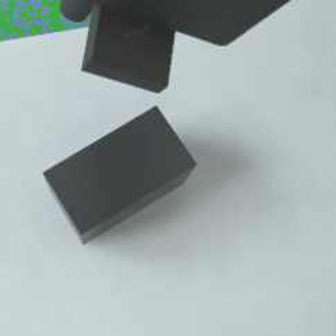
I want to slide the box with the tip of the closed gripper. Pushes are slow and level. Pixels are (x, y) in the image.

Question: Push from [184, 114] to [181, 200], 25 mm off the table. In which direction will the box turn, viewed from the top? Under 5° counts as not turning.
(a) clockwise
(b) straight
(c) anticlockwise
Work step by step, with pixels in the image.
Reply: In the image, it goes mostly down.
The center of mass is at [118, 178].
The push's line passes right of the center of mass.
Pushing down, right of the center of mass, turns it clockwise.
Answer: a
